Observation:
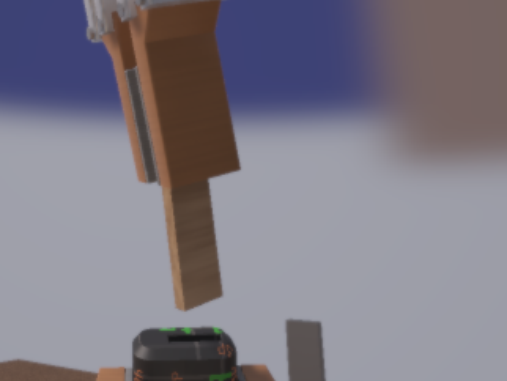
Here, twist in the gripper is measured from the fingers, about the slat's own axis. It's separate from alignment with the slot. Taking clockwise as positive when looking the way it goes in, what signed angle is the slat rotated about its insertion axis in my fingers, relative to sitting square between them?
-16°
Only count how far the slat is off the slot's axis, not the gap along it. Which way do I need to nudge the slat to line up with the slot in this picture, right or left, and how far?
Left, 1.6 mm
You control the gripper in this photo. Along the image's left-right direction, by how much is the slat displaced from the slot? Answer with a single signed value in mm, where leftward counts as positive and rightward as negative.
-1.6 mm
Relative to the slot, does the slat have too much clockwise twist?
No.
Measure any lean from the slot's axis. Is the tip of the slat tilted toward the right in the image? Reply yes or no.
yes
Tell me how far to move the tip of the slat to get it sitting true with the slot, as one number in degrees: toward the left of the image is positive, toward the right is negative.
6°
